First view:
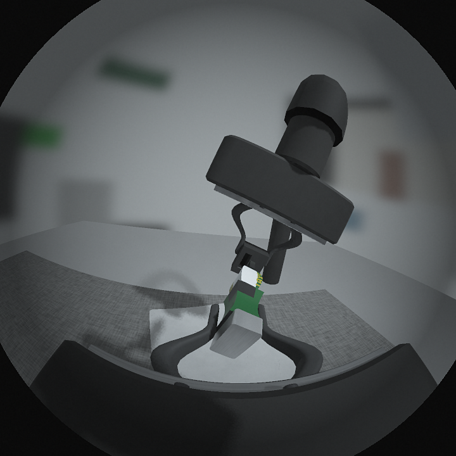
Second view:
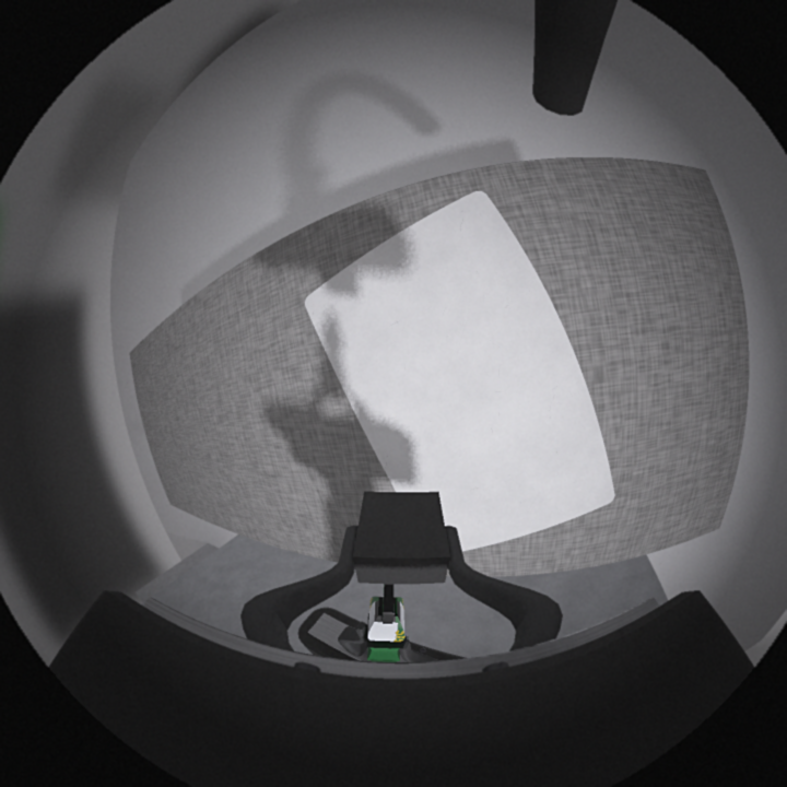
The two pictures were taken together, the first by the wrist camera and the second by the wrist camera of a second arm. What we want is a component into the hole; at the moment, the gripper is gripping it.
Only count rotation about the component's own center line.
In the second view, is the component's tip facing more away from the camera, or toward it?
Toward
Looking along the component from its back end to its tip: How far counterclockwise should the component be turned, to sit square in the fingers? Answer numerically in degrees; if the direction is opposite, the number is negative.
27
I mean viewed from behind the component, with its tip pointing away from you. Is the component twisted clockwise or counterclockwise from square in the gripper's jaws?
Clockwise
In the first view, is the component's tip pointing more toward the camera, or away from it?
Away
